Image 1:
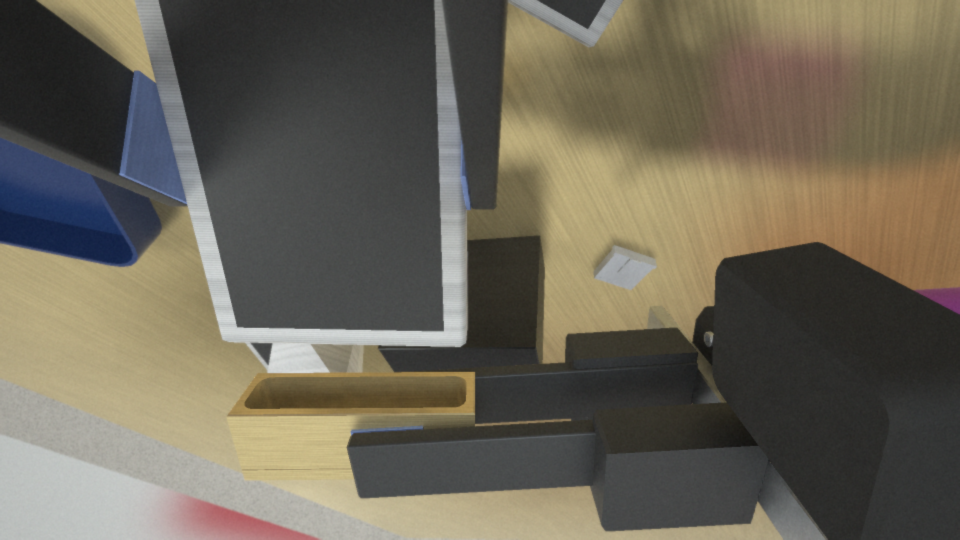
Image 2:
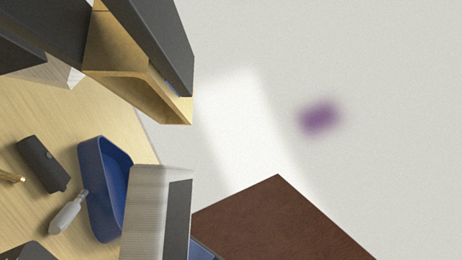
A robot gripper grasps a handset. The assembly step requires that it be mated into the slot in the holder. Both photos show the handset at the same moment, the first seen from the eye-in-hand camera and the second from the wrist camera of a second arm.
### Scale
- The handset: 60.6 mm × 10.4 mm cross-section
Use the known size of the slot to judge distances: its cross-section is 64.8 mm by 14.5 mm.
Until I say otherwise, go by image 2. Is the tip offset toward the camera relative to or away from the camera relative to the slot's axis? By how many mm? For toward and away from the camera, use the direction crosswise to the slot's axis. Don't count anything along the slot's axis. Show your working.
Image 2: tip at [172, 167], slot at [155, 108]
Image 1: tip at [348, 336], slot at [359, 391]
Let g be the gap along the axis, d the offset away from image 2's camera, and s the offset to the right in image 2
s ≈ 9.3 mm
In image 2 it looks 23.7 mm out along the axis: 0.96 g + 0.27 d - 0.01 s = 23.7
In image 1 it looks -0.8 mm across the axis (right is positive): -0.81 d - 0.59 s = -0.8
Solving: g = 26.4 mm, d = -5.8 mm
Answer: toward, 5.8 mm
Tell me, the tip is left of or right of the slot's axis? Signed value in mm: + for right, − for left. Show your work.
Tip at [172, 167], slot at [155, 108]
Gap along the axis ≈ 26.4 mm
Pushed straight in, it lands at [177, 106]
Its miss has a component of 21.6 px right
Scale that way ≈ 2.32 px/mm
Offset = 21.6 / 2.32 = 9.3 mm
Answer: 9.3
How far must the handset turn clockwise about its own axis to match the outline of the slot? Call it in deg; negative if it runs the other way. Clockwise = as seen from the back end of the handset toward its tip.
-2
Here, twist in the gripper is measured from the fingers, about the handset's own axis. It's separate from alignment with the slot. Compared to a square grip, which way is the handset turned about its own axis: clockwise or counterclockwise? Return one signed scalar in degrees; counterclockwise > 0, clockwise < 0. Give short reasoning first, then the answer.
Across its tip, its midline runs from [163, 166] to [182, 167]
Square in the fingers, that would run from [163, 166] to [182, 167]
So it's rolled about 0°
Answer: 0
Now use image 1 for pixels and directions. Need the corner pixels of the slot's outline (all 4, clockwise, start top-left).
[261, 377], [466, 376], [466, 407], [239, 409]
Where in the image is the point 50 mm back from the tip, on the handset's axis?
[322, 132]
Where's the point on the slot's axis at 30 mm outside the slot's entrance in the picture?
[347, 303]
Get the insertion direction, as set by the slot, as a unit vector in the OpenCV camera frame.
[0.00, 0.92, 0.40]
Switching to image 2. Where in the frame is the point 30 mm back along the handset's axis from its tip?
[165, 244]
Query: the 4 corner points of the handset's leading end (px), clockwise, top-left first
[135, 163], [163, 164], [192, 168], [177, 168]
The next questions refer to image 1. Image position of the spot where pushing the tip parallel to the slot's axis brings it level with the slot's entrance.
[359, 416]
